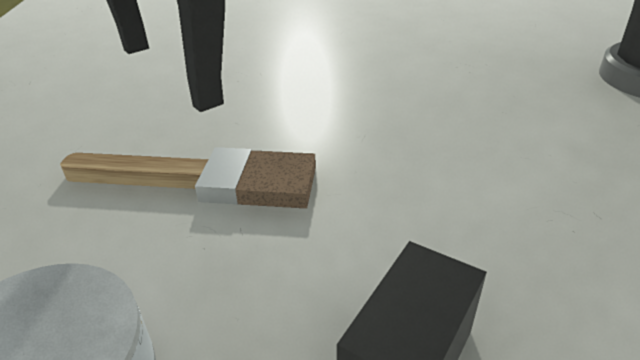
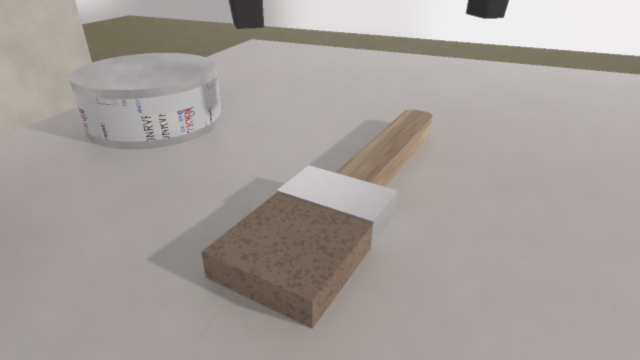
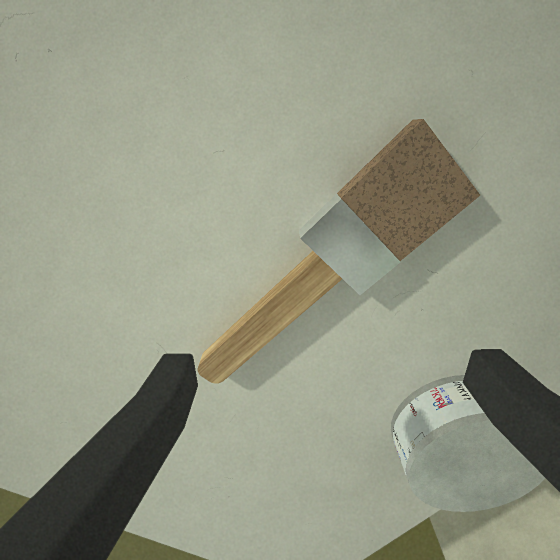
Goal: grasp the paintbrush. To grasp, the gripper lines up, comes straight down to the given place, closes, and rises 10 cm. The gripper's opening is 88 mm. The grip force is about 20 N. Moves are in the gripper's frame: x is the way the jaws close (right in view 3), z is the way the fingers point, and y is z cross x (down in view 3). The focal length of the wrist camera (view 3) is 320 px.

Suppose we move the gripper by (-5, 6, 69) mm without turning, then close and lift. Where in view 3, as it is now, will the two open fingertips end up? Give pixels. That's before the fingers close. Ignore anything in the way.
(218, 291) and (385, 288)

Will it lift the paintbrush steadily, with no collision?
Yes

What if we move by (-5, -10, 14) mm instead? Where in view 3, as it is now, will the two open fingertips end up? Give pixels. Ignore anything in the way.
(187, 320) and (437, 316)

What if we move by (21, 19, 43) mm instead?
(267, 338) and (454, 336)

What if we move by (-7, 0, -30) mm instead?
(135, 458) and (504, 454)

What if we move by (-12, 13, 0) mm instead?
(165, 401) and (422, 398)
